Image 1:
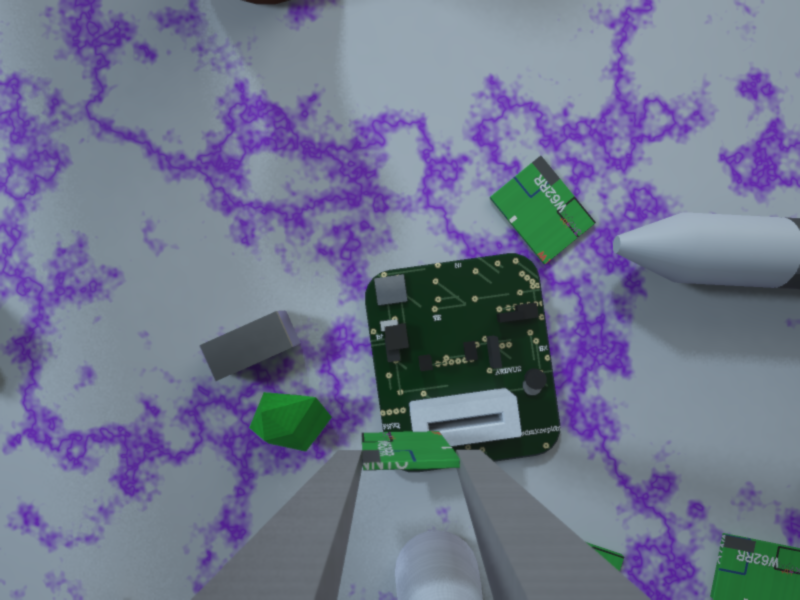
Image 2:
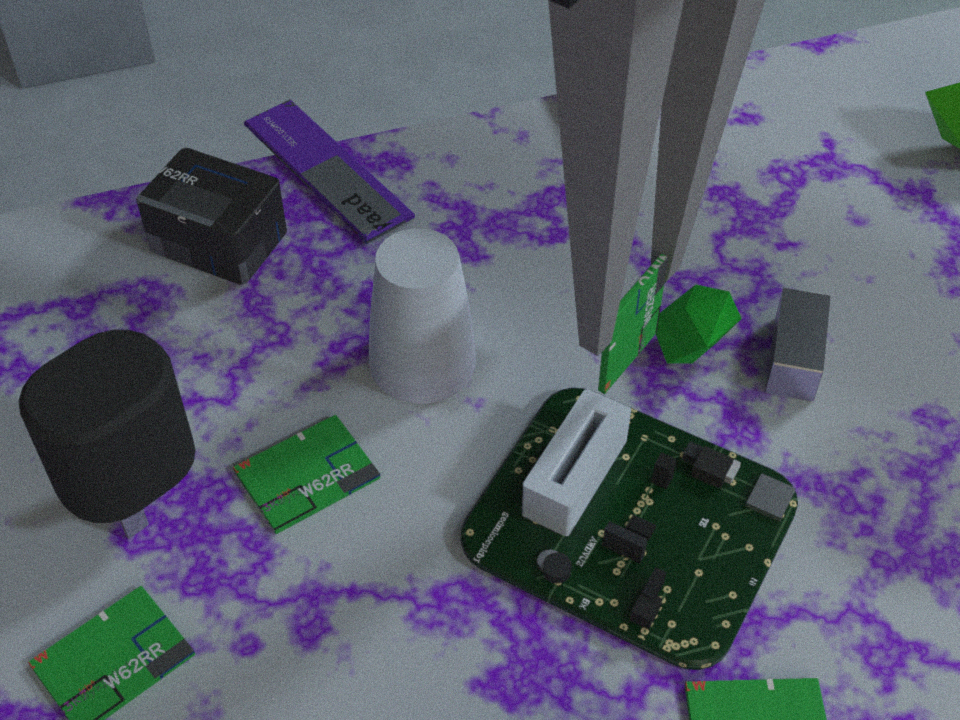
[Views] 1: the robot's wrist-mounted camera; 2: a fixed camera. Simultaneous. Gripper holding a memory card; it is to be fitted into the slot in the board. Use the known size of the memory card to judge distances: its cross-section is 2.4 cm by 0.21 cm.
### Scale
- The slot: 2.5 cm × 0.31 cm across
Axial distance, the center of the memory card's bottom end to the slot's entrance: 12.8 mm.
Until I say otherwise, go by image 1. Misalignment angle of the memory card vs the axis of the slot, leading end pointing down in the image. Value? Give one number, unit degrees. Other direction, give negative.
2
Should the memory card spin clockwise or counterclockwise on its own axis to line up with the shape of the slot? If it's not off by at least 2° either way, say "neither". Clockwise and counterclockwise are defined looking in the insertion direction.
Counterclockwise
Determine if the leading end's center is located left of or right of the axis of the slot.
Left
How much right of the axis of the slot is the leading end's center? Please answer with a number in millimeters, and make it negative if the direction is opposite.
-22
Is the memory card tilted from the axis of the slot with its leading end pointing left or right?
Left
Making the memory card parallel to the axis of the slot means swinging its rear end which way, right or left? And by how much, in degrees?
Left, 5°
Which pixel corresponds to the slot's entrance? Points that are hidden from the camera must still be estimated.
[465, 423]
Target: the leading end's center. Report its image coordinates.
[400, 435]
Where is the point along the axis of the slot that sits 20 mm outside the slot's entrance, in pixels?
[474, 439]
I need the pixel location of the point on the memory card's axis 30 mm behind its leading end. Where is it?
[411, 462]
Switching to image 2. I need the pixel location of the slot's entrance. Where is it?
[578, 446]
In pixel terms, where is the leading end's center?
[627, 361]
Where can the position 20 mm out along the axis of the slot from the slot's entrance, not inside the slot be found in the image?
[583, 398]
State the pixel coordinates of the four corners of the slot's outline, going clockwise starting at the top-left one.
[594, 409], [605, 414], [561, 483], [550, 478]
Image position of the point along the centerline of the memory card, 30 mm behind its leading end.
[636, 291]
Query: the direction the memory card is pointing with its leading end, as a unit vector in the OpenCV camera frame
[0.02, 0.56, 0.83]
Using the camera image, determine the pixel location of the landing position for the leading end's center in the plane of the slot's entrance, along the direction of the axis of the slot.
[623, 392]
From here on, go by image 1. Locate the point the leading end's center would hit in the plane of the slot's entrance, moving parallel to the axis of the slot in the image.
[400, 424]
